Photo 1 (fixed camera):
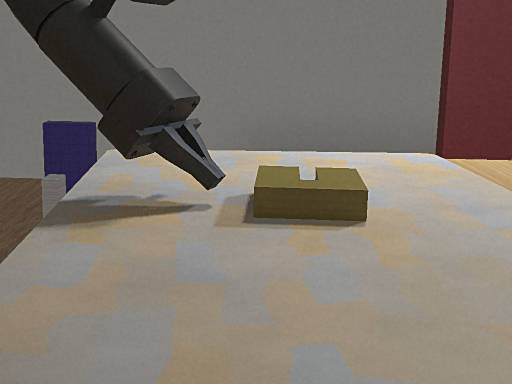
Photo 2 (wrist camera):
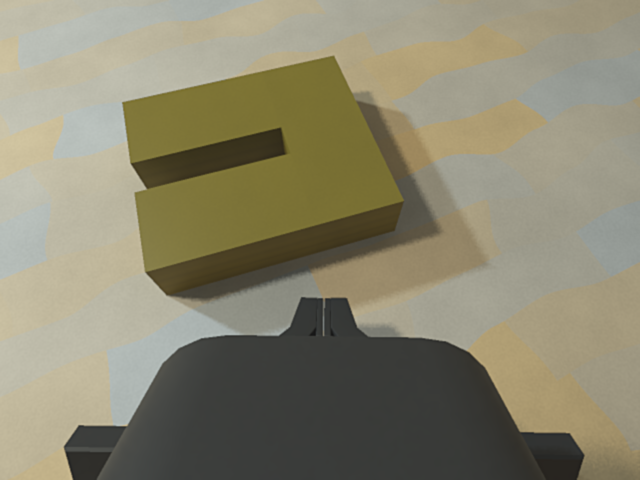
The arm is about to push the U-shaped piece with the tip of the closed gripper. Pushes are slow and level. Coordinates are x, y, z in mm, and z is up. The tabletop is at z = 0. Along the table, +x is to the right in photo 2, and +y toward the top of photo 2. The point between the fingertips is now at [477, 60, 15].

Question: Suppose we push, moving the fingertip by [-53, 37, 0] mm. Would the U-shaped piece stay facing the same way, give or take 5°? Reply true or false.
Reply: false

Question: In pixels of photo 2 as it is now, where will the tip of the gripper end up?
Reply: [165, 208]

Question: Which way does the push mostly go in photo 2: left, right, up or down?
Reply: left

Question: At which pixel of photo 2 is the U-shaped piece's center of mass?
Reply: [262, 164]

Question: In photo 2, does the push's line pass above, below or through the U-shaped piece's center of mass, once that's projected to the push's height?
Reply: Below it
